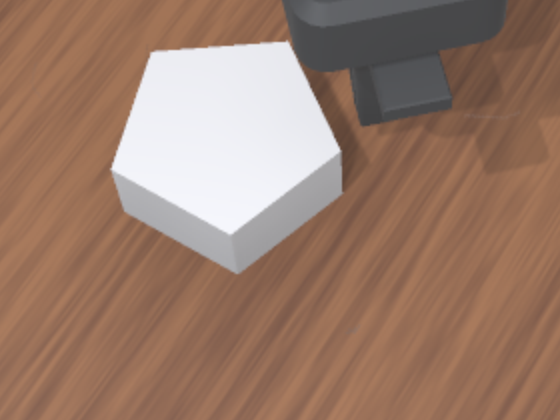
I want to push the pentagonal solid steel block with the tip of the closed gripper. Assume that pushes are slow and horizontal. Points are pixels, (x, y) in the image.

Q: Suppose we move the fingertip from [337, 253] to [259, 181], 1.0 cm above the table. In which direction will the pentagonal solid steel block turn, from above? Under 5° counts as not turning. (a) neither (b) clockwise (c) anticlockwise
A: a
